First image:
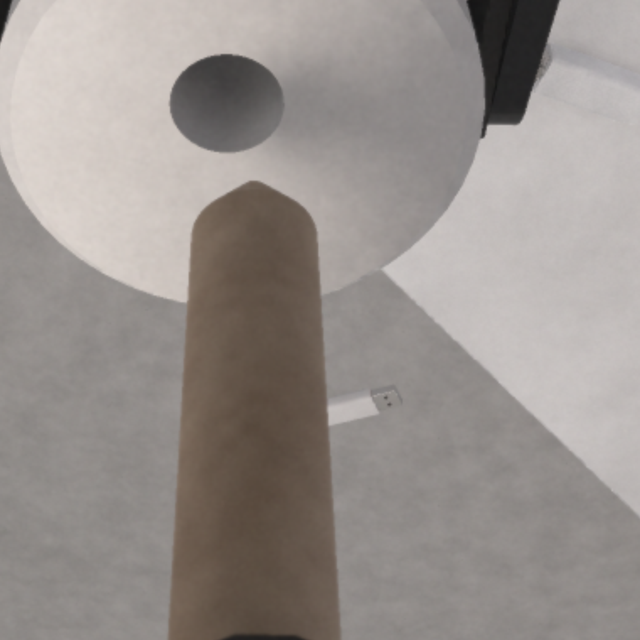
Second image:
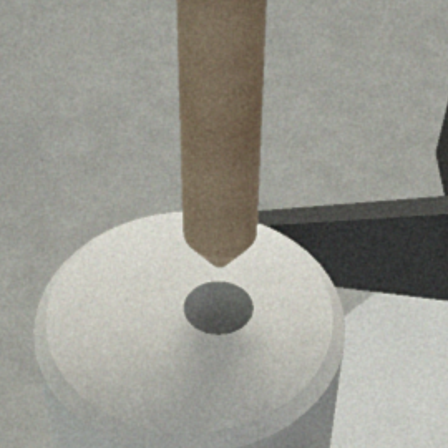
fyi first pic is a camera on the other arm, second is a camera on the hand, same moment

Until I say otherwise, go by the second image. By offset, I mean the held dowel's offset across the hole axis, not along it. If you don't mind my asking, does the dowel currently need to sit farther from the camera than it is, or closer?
farther

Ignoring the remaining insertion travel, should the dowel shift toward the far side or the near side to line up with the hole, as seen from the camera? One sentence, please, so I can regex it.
It should shift toward the far side.

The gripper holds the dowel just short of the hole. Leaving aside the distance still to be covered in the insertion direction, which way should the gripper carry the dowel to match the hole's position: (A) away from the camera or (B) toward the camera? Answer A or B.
A
